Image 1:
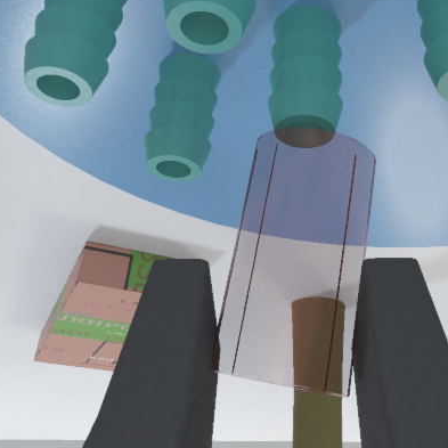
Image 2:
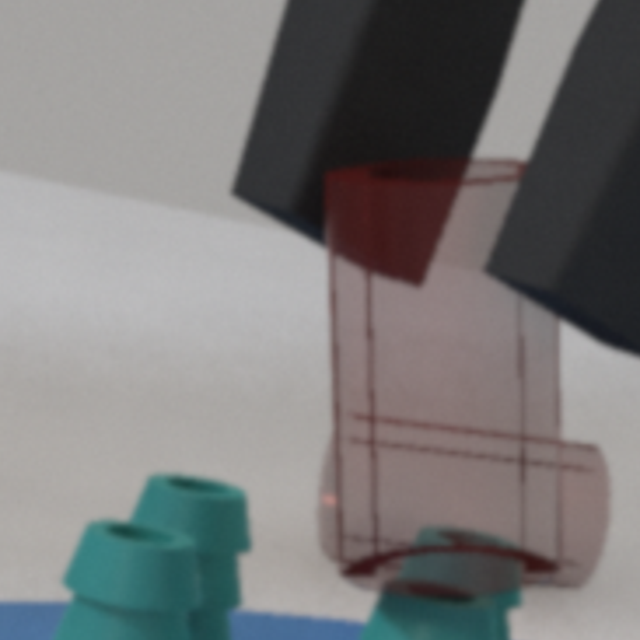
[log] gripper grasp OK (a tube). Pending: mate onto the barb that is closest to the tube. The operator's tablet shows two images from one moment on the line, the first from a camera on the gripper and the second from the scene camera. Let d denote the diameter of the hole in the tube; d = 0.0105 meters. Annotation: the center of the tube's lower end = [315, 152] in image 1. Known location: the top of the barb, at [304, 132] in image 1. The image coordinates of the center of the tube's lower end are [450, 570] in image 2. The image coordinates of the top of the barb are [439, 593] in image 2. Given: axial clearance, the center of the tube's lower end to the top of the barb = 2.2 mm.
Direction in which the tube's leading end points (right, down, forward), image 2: [0.03, 0.97, 0.25]
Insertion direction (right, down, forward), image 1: [0.04, -0.82, 0.57]
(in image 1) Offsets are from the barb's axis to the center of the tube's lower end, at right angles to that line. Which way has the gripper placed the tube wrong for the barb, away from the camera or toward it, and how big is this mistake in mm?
Away from the camera, 1.5 mm.
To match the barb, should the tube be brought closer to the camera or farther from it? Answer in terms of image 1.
Closer
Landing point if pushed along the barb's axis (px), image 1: [316, 138]
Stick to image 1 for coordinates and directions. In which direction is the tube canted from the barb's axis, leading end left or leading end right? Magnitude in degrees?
8° right
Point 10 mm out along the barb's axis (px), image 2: [464, 455]
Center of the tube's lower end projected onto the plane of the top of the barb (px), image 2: [444, 600]
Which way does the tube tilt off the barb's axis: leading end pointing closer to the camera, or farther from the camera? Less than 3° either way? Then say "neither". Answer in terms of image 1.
Closer
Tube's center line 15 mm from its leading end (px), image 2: [445, 358]
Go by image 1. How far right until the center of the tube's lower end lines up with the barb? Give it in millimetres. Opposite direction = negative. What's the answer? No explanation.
-1.5
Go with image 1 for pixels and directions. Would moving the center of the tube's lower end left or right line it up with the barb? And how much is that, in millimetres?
1.5 mm left
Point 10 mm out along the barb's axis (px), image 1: [303, 201]
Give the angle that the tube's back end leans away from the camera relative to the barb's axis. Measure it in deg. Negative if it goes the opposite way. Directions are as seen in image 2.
-3
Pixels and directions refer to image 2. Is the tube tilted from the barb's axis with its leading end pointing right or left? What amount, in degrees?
11° right
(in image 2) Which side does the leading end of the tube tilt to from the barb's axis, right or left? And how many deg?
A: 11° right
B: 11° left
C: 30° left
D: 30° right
A
